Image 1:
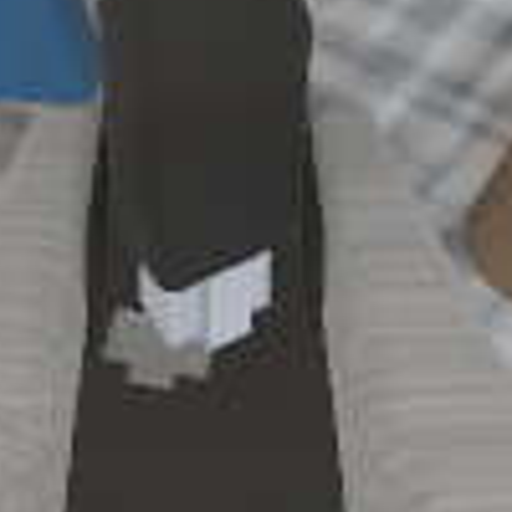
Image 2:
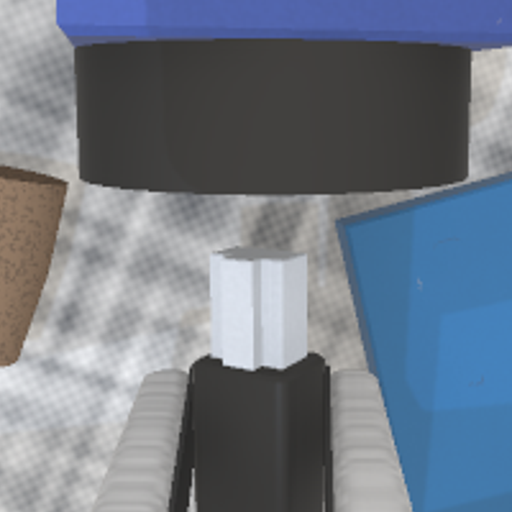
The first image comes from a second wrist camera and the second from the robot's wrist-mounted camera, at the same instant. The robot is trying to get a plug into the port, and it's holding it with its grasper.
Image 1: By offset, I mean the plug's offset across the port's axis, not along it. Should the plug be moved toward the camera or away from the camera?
away from the camera
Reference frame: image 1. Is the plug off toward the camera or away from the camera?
toward the camera
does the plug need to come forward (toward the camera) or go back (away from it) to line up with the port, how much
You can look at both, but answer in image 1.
back, 2 mm
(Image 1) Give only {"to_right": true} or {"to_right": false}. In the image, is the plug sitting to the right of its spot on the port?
{"to_right": true}
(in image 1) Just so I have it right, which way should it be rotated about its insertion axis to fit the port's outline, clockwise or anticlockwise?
Clockwise
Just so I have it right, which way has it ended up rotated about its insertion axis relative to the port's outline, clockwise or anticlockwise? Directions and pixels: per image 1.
Anticlockwise
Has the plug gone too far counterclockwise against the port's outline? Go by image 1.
Yes
